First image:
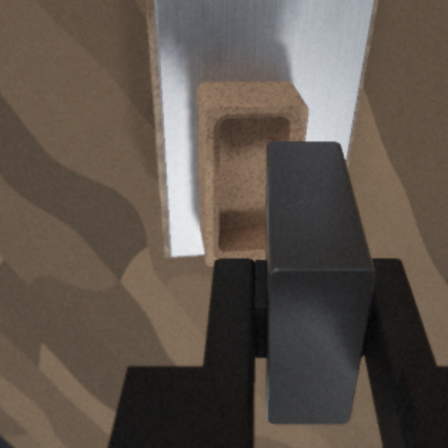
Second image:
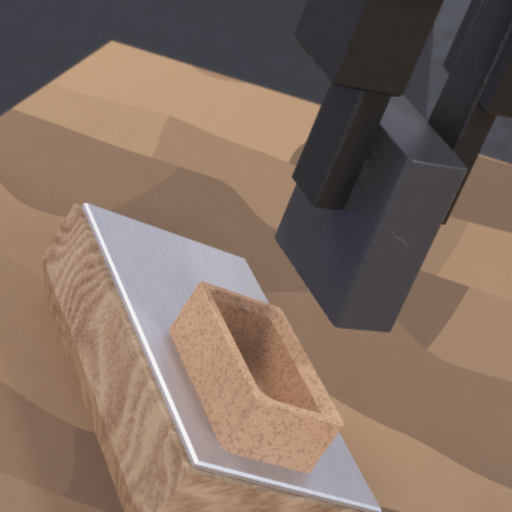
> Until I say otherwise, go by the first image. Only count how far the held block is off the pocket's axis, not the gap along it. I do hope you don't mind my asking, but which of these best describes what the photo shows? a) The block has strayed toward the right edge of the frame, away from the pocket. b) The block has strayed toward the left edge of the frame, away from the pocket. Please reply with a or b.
a
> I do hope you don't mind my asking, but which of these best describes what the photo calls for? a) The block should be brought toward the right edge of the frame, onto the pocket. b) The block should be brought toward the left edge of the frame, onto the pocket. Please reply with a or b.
b
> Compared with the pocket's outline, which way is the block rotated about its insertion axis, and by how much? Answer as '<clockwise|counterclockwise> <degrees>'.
counterclockwise 3
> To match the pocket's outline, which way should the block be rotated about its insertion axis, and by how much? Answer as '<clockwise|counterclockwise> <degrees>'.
clockwise 3
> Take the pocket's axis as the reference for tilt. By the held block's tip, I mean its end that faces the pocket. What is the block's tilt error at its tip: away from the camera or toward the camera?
The tip is off by 5° away from the camera.
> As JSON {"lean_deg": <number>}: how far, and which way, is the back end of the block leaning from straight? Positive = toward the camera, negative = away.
{"lean_deg": 5}
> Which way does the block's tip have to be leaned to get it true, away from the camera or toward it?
Toward
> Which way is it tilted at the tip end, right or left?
right
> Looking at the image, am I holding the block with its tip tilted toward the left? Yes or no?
No
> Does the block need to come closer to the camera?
No.
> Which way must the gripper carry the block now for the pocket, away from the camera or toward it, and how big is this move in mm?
Away from the camera, 1 mm.
